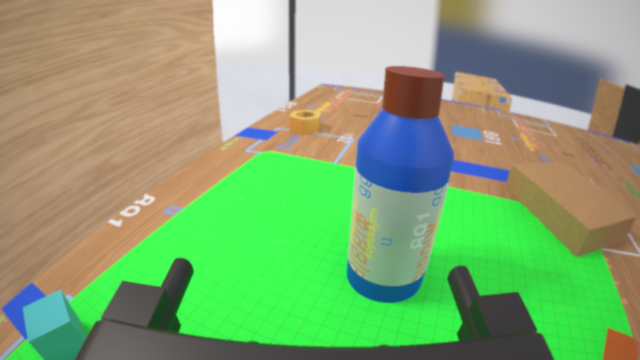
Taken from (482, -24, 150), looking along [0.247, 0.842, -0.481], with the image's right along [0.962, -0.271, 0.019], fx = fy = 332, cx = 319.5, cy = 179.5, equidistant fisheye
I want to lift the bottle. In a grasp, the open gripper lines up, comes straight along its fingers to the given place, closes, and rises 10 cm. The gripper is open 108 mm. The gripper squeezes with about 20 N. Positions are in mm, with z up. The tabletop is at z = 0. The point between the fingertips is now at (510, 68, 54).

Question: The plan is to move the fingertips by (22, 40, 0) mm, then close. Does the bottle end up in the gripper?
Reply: No.

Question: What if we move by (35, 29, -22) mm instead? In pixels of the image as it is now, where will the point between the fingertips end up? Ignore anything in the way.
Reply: (366, 254)

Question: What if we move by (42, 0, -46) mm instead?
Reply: (395, 318)

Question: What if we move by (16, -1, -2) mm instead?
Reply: (358, 272)

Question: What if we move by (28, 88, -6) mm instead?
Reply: (324, 179)
